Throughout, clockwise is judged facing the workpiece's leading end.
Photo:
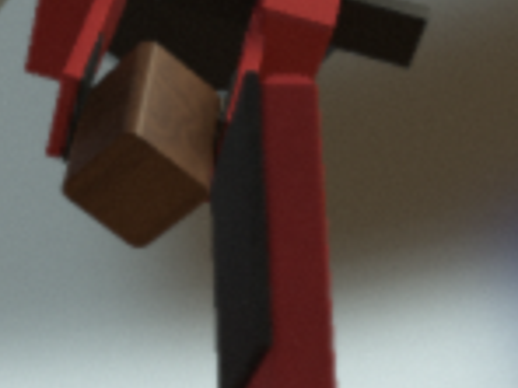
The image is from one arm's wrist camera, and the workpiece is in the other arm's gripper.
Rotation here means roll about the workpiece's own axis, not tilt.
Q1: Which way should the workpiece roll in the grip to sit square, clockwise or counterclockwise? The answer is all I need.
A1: counterclockwise
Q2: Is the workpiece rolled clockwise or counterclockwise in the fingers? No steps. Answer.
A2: clockwise
